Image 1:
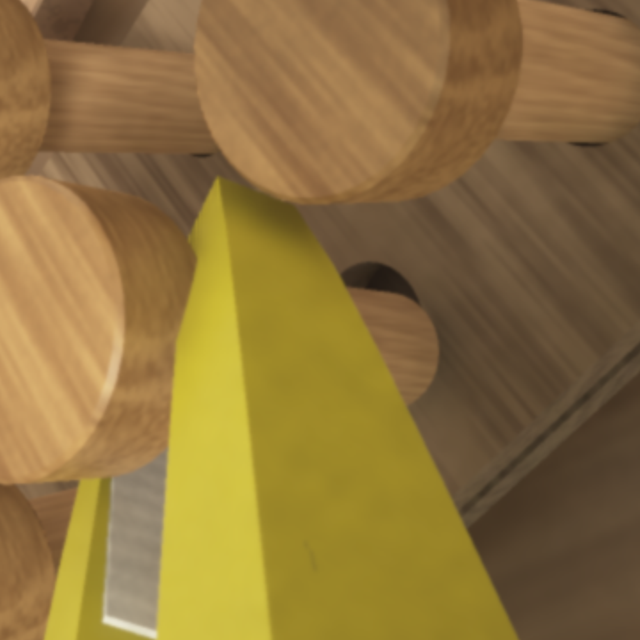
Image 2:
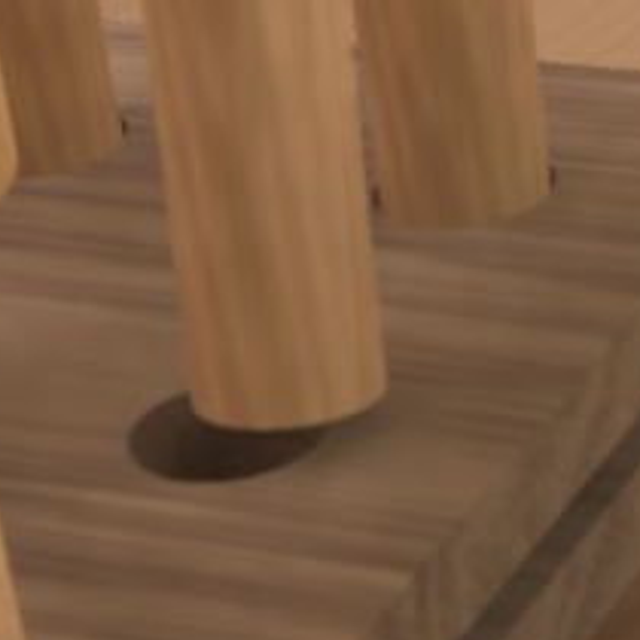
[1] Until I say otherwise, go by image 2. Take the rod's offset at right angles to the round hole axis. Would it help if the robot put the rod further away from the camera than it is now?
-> Yes
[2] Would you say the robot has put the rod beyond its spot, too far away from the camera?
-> No
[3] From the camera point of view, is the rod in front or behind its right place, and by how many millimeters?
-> In front, 1.9 mm
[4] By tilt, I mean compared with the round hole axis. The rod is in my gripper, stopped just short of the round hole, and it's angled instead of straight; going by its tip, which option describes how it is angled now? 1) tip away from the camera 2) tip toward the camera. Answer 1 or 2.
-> 2
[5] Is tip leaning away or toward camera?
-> toward
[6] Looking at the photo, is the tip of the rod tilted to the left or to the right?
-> To the left.
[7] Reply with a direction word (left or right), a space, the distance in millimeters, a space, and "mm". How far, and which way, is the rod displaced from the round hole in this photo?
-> right 4.5 mm
